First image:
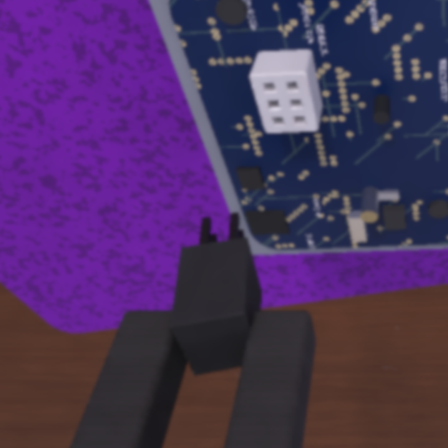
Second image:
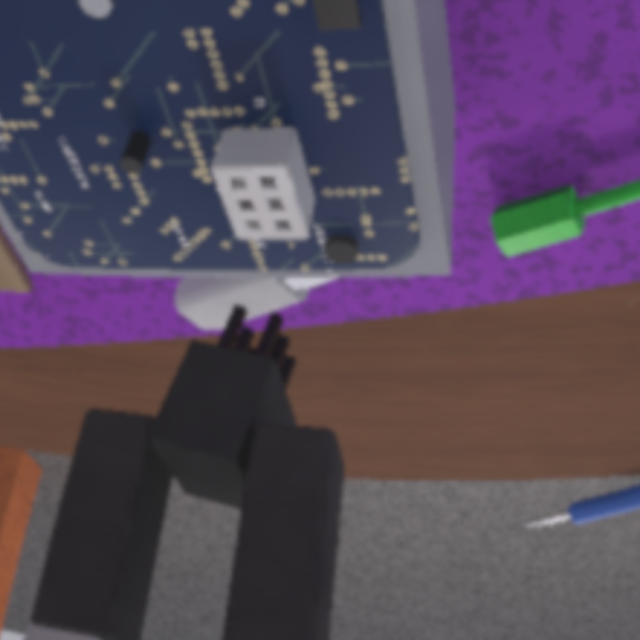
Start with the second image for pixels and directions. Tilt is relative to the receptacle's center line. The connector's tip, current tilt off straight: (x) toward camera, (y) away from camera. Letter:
x

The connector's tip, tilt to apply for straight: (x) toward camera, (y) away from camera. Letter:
y

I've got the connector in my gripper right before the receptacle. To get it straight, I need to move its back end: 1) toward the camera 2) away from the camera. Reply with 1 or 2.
1

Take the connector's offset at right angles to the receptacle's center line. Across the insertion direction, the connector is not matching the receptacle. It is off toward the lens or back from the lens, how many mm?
Toward the lens, 9.1 mm.

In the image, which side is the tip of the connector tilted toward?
Right

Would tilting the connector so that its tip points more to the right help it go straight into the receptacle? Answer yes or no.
no

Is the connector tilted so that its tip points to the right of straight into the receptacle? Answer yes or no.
yes

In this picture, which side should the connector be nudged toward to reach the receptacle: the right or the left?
It should be nudged toward the left.

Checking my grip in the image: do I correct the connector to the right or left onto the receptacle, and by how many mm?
Left, 4.5 mm
